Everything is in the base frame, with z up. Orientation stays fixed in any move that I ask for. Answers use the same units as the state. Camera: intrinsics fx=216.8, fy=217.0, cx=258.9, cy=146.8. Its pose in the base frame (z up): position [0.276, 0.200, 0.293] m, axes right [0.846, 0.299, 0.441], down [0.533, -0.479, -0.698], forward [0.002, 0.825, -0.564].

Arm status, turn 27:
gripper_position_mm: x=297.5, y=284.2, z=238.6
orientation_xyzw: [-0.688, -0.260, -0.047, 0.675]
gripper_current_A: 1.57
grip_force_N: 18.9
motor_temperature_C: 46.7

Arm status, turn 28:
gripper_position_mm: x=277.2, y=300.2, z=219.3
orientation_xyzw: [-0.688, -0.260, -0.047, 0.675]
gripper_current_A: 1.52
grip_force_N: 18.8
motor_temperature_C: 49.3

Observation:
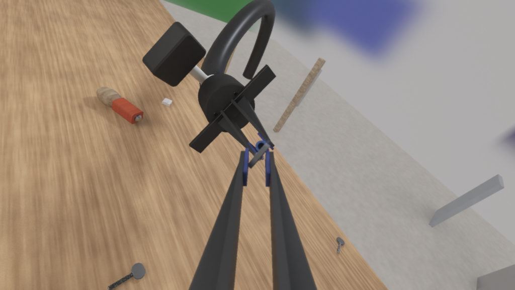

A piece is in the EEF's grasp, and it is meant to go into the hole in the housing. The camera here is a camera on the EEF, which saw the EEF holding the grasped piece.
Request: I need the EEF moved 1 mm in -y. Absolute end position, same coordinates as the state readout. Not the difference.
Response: x=277.2, y=299.2, z=219.3

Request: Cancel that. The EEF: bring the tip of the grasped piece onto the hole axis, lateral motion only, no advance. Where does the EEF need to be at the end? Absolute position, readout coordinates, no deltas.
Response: x=273.0, y=304.7, z=225.0

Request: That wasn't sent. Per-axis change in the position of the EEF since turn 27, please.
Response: x=-20.3, y=16.0, z=-19.3
